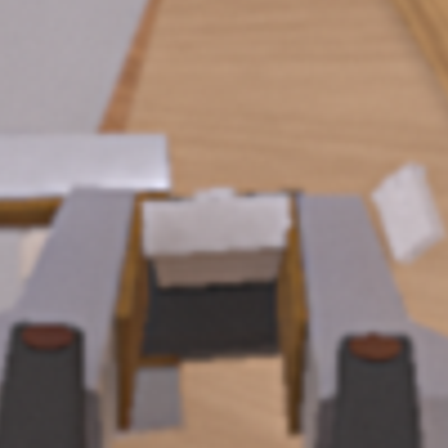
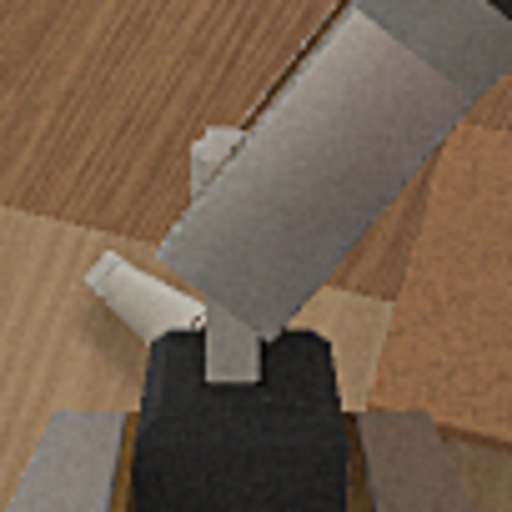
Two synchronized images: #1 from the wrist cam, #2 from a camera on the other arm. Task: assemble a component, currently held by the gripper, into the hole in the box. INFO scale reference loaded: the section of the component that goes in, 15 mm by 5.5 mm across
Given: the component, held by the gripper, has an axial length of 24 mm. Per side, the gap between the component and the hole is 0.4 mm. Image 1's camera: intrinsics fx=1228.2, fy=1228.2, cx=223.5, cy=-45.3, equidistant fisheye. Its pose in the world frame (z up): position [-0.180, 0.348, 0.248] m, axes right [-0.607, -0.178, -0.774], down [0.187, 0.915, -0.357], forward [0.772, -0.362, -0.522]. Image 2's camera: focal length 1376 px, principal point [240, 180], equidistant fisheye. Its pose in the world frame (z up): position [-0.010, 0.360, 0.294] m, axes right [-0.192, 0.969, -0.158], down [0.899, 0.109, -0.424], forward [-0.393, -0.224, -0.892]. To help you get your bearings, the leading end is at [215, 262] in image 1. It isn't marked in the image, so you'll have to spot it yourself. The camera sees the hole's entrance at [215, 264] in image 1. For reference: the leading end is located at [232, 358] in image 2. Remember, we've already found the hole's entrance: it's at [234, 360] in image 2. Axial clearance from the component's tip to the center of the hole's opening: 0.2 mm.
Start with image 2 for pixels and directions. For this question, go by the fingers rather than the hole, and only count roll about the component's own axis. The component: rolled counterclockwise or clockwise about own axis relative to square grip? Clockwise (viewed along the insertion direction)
counterclockwise
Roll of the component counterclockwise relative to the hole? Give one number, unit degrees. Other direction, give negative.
0.0
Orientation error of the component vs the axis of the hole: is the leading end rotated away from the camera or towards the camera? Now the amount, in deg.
0.0°
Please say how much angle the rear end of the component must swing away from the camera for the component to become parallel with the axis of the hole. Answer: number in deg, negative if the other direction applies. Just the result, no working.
0.0
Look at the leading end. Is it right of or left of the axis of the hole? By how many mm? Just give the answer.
0.2 mm left
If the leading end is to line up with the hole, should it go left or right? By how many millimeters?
0.2 mm right
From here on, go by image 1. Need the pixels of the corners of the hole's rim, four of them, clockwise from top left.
[154, 244], [274, 237], [277, 283], [156, 291]
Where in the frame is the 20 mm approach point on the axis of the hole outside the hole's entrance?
[216, 233]
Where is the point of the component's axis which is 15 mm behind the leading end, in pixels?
[216, 240]
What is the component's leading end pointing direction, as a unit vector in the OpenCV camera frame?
[-0.01, 0.42, 0.91]
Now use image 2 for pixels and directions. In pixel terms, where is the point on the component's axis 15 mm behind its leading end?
[232, 226]
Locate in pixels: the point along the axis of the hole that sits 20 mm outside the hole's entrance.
[234, 182]
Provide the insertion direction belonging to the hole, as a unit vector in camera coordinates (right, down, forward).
[0.00, 0.97, 0.23]
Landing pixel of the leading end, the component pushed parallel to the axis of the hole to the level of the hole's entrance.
[232, 360]
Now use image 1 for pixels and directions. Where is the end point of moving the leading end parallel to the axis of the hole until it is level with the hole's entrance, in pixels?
[215, 262]
